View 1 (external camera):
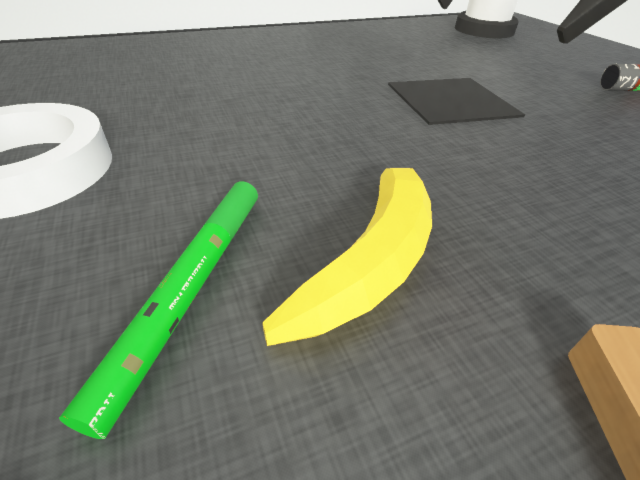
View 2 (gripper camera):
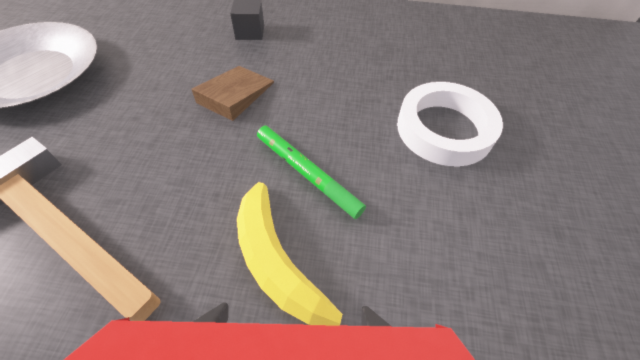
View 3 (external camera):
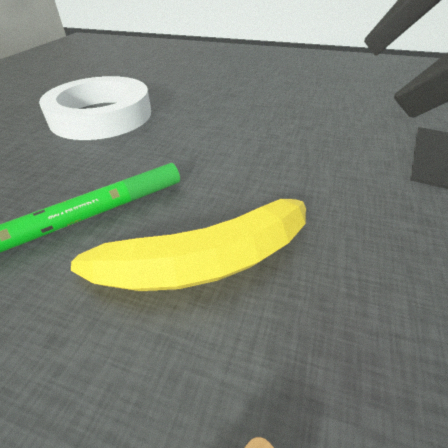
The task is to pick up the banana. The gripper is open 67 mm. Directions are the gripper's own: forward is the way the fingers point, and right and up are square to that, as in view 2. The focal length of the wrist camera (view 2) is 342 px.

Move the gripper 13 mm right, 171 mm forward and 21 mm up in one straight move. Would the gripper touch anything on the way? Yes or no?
Yes

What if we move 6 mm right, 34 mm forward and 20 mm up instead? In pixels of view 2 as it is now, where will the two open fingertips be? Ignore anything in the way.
[252, 253] and [365, 255]

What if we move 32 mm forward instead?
[242, 286] and [354, 289]

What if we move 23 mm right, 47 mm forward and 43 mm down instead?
[282, 343] and [385, 345]

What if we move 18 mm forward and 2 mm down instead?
[236, 300] and [357, 303]

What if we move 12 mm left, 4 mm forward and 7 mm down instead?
[206, 319] and [336, 322]

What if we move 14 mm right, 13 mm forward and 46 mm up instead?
[262, 216] and [388, 219]

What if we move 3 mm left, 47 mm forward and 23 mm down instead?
[242, 311] and [346, 314]

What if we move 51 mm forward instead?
[248, 275] and [351, 277]
